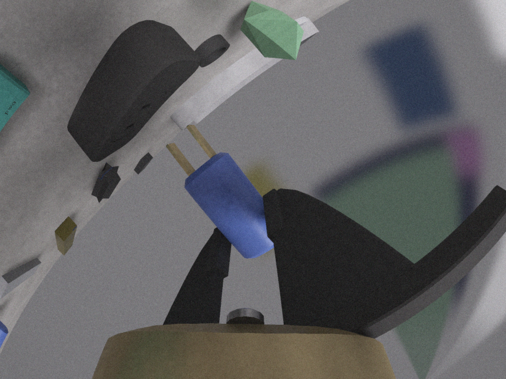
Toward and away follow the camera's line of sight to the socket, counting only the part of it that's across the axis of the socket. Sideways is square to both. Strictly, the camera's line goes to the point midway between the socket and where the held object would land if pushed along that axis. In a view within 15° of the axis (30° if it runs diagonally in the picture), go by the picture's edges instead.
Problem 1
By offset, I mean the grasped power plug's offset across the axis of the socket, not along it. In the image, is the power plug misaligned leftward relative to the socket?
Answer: No
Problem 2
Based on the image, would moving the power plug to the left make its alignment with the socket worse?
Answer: No
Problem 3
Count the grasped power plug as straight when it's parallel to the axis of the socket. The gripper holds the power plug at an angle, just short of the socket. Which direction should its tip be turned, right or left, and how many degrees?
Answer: Left, 4 degrees
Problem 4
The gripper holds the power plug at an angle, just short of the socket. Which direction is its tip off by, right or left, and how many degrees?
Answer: Right, 4 degrees
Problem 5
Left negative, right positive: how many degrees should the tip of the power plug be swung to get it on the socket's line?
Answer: -4°
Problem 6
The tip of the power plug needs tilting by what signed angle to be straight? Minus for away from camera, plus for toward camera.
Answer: +9°
